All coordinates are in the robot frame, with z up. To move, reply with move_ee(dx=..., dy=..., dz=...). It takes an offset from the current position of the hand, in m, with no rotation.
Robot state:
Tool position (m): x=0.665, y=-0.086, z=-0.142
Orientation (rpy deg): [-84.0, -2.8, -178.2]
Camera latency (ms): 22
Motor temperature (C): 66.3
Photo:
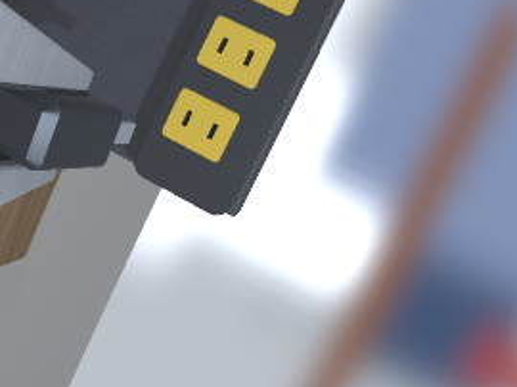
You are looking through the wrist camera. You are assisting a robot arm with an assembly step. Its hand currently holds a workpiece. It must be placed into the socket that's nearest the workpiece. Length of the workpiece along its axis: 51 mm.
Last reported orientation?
[-84.0, -2.8, -178.2]
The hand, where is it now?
x=0.665, y=-0.086, z=-0.142
